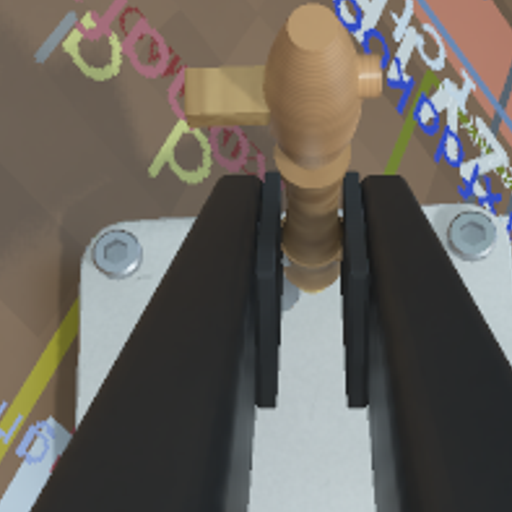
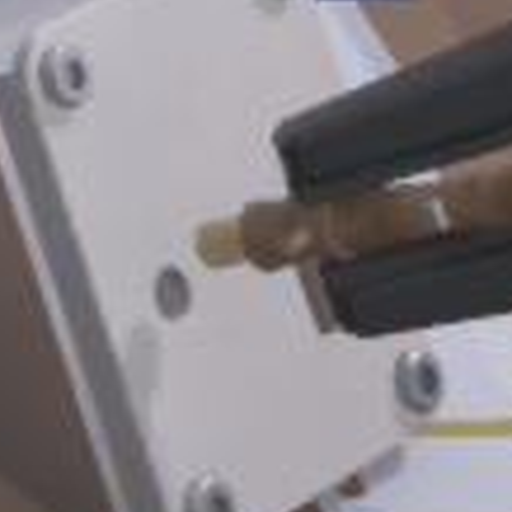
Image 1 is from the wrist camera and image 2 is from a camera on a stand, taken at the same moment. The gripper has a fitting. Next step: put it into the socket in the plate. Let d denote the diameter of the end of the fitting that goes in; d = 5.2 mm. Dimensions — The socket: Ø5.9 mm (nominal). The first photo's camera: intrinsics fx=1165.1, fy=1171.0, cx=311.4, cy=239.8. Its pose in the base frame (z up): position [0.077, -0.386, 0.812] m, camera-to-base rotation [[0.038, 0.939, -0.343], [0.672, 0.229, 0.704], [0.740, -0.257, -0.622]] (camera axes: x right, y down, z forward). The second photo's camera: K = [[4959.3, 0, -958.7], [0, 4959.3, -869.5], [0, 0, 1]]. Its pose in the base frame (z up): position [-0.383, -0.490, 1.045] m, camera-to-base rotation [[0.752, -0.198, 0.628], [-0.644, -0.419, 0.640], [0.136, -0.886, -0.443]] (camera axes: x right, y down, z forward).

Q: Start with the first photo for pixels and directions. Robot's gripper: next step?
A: Tilt the fitting's rear end 4° farther from the camera, pivoting on its leading end. Shift the fitting 4.9 mm left and 1.0 mm farther from the camera. Then push it straight in.
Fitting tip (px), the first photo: [312, 274]
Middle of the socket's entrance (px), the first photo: [278, 290]
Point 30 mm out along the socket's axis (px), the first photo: [259, 210]
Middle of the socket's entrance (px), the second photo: [173, 294]
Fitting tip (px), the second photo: [209, 245]
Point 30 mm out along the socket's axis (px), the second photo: [389, 276]
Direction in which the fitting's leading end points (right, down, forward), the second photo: [-0.62, 0.30, 0.73]
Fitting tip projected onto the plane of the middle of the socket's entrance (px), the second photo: [160, 249]
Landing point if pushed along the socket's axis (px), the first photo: [314, 291]

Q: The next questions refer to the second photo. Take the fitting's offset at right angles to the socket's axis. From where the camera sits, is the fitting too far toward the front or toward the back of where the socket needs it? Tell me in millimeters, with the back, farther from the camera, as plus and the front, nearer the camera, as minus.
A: -1.1 mm

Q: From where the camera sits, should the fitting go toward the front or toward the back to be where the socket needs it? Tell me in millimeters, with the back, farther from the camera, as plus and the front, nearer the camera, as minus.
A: +1.1 mm
